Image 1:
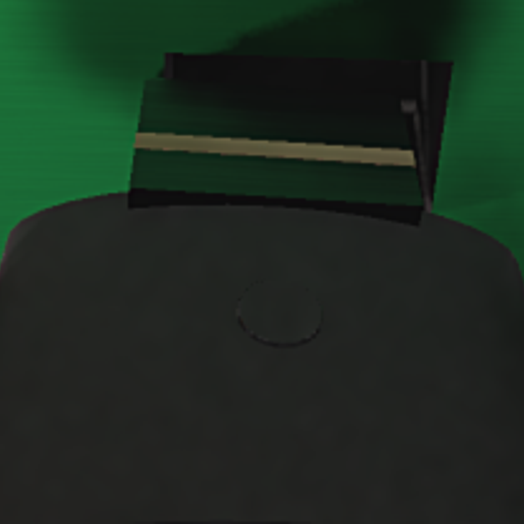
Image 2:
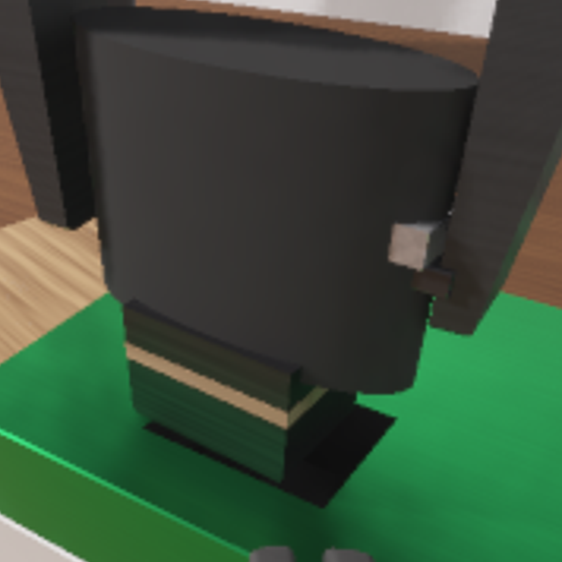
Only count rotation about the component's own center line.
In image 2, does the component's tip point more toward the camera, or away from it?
away
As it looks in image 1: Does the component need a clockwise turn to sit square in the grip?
no
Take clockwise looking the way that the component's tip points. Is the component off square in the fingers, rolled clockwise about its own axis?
yes
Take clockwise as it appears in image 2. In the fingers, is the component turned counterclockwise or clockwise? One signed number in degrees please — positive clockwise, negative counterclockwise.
7
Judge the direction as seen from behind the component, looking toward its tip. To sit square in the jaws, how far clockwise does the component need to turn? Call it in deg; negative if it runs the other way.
-7
